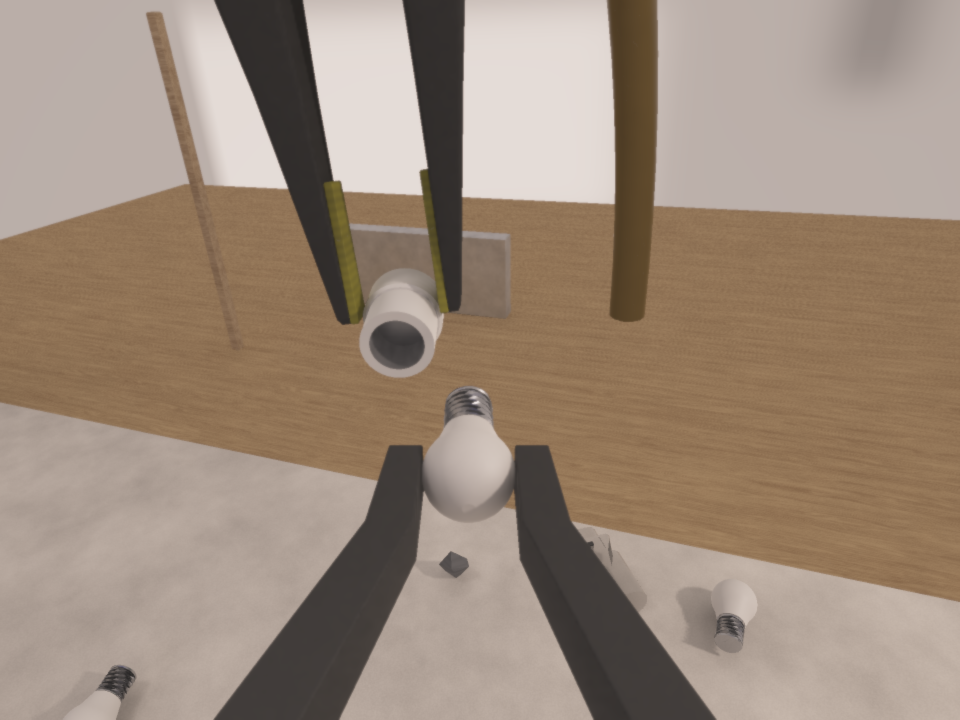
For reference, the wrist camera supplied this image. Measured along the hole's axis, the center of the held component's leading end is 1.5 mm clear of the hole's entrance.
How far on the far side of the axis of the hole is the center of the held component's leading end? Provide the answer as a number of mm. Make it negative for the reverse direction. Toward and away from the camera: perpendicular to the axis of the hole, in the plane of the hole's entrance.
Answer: 15.8
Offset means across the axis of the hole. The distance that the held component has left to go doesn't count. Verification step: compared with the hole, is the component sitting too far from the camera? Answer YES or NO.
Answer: YES
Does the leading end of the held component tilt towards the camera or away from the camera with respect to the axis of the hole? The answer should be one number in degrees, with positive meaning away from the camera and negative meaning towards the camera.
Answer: -2.7
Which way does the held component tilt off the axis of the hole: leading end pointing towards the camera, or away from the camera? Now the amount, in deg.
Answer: towards, 2.7 degrees
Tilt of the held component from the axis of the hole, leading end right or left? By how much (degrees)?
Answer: left, 0.9 degrees
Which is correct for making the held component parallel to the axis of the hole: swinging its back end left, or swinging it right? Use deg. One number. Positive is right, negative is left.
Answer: -0.9
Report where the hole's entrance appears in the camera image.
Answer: [397, 345]
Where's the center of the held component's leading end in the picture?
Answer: [468, 404]
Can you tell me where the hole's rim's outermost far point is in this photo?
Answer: [395, 369]
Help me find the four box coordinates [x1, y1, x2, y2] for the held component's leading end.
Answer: [445, 385, 491, 421]
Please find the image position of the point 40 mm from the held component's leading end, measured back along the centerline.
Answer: [468, 506]
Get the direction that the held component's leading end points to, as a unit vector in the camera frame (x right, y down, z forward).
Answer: [-0.01, -0.54, 0.84]
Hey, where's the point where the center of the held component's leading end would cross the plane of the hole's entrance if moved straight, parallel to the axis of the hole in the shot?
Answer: [468, 401]
